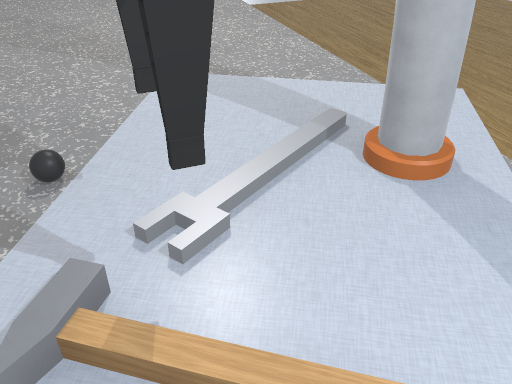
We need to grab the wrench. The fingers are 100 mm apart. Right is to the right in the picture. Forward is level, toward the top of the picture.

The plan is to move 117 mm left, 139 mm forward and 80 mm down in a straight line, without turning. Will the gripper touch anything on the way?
No
